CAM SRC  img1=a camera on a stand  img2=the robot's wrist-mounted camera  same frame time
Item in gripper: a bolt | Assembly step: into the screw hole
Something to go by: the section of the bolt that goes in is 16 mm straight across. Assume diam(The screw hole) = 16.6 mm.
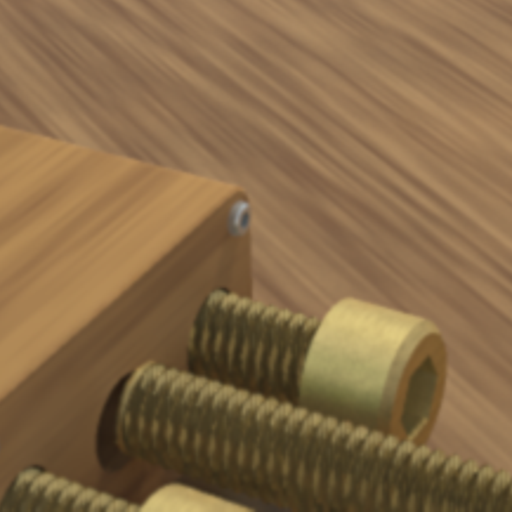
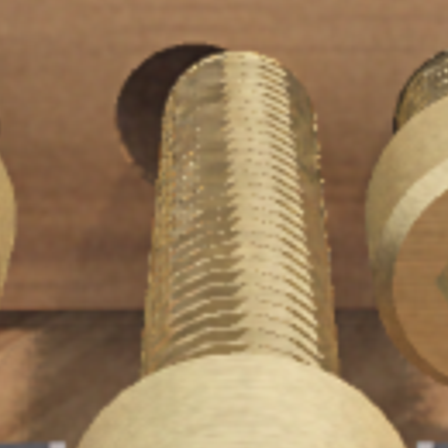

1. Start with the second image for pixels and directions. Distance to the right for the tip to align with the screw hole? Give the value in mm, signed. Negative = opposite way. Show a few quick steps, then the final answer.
Tip at [238, 122], screw hole at [195, 121]
Gap along the axis ≈ 0.2 mm
Pushed straight in, it lands at [238, 122]
Its miss has a component of 43.2 px to the right
Scale that way ≈ 9.74 px/mm
Offset = 43.2 / 9.74 = 4.4 mm
So: -4.4
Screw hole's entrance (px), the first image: [123, 421]
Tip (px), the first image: [138, 408]
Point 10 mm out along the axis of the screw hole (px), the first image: [177, 439]
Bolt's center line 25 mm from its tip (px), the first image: [276, 452]
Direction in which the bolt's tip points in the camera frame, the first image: [-0.83, -0.16, 0.54]
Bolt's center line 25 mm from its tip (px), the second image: [239, 219]
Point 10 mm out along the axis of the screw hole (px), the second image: [193, 158]
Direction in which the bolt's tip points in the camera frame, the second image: [0.00, -0.52, 0.85]
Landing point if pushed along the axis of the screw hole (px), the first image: [137, 407]
